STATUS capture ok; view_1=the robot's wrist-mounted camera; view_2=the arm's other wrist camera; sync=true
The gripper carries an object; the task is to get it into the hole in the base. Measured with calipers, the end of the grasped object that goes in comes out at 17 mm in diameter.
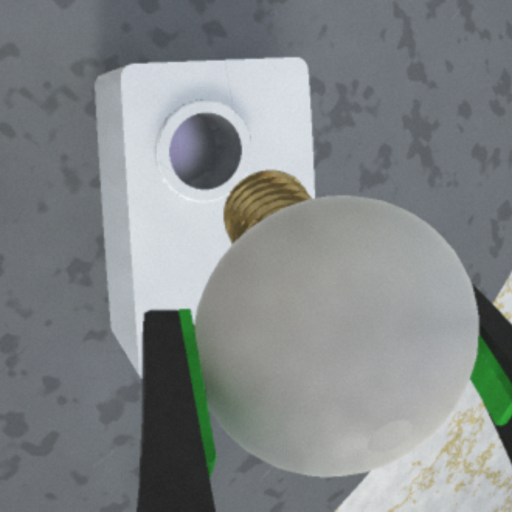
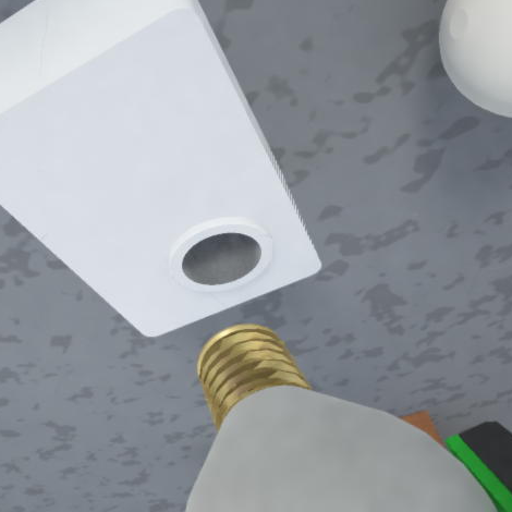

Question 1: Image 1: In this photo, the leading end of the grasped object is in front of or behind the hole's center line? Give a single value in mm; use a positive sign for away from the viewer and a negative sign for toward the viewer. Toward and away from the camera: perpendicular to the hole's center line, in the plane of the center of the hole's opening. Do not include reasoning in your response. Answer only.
2.6
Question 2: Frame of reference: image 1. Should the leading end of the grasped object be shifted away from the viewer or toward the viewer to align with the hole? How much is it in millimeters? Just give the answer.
toward, 2.6 mm
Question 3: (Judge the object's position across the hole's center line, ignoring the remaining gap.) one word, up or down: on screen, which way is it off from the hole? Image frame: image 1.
down
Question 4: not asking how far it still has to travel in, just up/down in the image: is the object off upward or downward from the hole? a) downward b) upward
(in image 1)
a
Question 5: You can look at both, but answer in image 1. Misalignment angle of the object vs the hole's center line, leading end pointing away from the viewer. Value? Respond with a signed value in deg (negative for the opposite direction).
6
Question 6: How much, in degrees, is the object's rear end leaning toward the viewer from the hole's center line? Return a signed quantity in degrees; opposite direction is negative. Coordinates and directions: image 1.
6
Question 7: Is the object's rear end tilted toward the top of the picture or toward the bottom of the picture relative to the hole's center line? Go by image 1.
down
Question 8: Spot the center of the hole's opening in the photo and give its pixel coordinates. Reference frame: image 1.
[206, 151]
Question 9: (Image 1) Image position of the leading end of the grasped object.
[264, 208]
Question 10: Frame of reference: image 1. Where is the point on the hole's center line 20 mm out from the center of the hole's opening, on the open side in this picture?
[241, 156]
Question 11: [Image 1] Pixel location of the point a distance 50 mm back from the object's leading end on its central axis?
[365, 390]
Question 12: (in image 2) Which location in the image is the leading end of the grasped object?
[239, 359]
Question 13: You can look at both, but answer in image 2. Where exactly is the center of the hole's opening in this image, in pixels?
[221, 260]
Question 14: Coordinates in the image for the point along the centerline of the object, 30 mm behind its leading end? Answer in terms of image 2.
[306, 498]
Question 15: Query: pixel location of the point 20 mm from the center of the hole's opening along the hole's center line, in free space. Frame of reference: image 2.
[242, 333]
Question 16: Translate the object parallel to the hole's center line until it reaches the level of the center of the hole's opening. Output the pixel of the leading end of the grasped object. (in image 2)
[207, 237]
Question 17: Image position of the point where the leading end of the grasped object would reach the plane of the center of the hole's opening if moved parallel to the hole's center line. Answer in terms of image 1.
[207, 189]
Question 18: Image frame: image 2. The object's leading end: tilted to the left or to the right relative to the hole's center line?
left
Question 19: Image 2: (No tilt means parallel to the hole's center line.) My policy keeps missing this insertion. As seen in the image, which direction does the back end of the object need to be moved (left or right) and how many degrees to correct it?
Left, 8 degrees
